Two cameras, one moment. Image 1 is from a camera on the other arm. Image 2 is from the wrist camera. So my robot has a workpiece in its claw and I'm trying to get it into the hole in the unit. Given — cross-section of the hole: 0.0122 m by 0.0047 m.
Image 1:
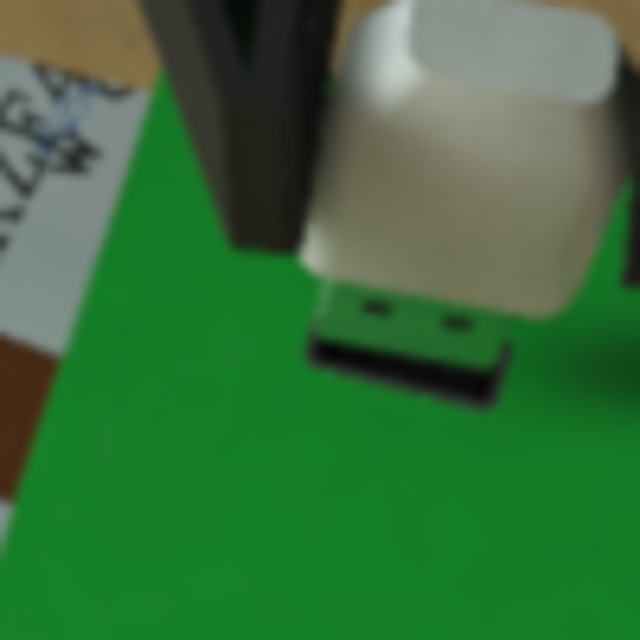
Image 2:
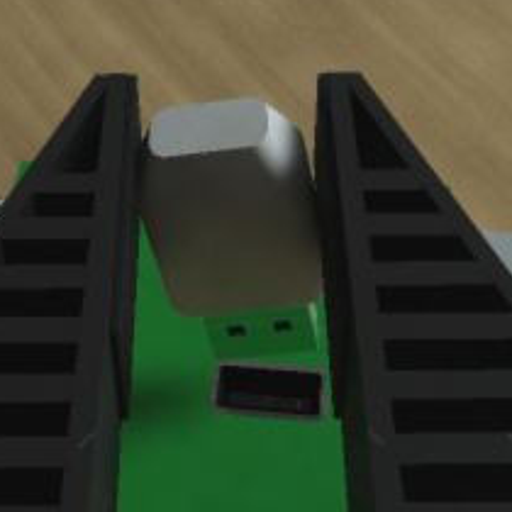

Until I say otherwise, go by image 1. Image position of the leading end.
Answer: x=407, y=323
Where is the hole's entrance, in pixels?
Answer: x=408, y=352
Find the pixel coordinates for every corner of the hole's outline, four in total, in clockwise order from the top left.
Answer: x=329, y=300, x=504, y=345, x=487, y=404, x=311, y=359
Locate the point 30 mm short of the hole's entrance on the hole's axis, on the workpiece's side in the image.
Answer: x=444, y=116
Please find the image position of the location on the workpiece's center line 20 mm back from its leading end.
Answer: x=461, y=180
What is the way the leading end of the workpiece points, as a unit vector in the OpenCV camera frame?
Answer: [-0.10, 0.36, 0.93]
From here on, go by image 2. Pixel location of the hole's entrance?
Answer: x=269, y=390
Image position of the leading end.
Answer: x=267, y=337
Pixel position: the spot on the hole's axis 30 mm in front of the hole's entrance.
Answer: x=250, y=238
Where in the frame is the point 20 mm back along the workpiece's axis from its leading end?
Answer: x=237, y=229
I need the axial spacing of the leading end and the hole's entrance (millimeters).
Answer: 7.4
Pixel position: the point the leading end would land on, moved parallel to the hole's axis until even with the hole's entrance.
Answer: x=271, y=372
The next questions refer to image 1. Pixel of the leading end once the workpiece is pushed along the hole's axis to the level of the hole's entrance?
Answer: x=399, y=377
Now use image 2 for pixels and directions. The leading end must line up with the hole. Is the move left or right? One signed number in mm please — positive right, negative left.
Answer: -0.5
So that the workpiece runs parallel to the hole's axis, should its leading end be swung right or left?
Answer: Left
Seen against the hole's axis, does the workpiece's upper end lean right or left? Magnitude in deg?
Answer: 5 degrees left
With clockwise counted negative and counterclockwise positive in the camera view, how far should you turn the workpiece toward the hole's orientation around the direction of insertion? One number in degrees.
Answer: -7°
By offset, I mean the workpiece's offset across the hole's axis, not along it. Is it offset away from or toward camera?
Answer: Away
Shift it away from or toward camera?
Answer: Toward
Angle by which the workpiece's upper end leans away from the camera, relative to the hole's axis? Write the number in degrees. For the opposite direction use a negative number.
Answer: 3
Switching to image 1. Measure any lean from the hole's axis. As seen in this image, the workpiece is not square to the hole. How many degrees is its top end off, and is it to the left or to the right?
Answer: 6 degrees, to the right
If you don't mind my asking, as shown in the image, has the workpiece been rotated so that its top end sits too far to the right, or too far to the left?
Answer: Its top end sits 6° too far to the right.
